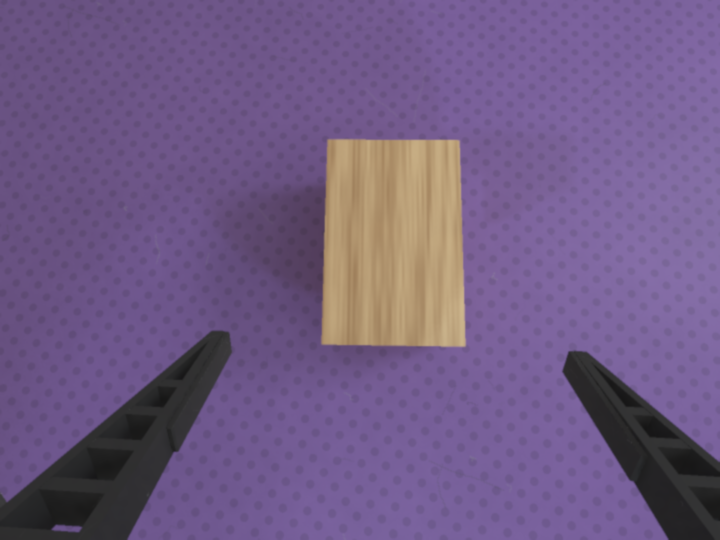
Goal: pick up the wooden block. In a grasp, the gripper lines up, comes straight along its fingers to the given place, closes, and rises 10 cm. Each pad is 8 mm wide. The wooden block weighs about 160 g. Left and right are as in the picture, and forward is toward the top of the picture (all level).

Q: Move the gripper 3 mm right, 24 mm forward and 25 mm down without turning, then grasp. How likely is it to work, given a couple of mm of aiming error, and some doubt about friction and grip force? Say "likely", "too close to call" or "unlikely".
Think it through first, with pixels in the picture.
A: Open fingertips: (262, 279) and (537, 294)
Their height above the table: 59 mm
Way in: clear.
Between the pads: nothing. They close 8 mm short of it.
Answer: unlikely

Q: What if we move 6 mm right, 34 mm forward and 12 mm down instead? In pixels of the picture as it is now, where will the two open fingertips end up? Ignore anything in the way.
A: (261, 248) and (556, 263)

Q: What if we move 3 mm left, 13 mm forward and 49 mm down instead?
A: (261, 312) and (501, 325)
